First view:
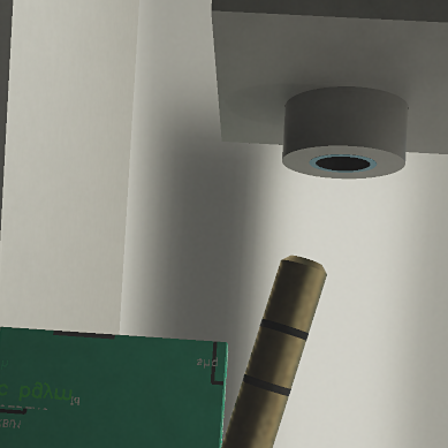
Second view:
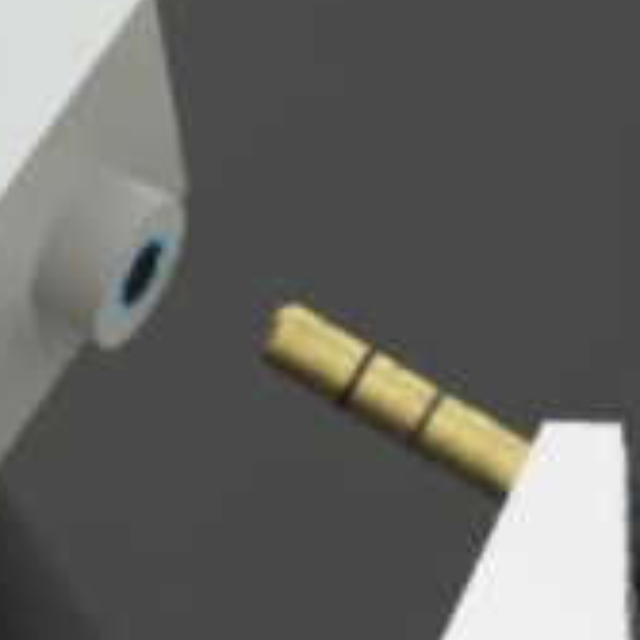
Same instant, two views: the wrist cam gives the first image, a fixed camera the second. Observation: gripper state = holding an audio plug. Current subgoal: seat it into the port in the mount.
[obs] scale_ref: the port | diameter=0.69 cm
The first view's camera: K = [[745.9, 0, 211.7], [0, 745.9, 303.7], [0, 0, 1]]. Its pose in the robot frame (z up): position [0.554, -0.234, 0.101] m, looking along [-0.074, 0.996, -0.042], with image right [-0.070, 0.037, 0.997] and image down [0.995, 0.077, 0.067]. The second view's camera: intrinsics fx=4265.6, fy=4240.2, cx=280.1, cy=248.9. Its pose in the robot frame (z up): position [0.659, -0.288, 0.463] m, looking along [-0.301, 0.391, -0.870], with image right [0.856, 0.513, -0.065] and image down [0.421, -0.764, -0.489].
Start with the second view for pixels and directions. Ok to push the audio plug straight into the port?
Not yet. Tilt the audio plug's rear end 4° up in the image and 13° toward the camera, pivoting on its leading end. Move the audio plug 0.9 mm down in the image and 4.4 mm toward the camera. Then guide it straight in.
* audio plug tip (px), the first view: (306,260)
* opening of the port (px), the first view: (342,163)
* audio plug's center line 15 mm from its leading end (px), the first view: (271,370)
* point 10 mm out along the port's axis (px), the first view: (338,240)
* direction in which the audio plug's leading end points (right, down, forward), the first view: [0.31, -0.95, 0.04]
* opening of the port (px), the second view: (140,274)
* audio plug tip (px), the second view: (270,328)
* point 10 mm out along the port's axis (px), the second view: (231,319)
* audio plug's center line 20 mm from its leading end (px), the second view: (452,436)
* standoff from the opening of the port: 12.5 mm
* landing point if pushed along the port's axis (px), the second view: (158,272)
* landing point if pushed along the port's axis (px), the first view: (311,167)
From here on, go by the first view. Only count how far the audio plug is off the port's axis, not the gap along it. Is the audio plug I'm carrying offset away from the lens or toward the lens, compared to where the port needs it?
It's offset away from the lens.
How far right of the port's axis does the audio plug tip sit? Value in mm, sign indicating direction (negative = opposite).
-4.0
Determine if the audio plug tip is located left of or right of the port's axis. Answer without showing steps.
left
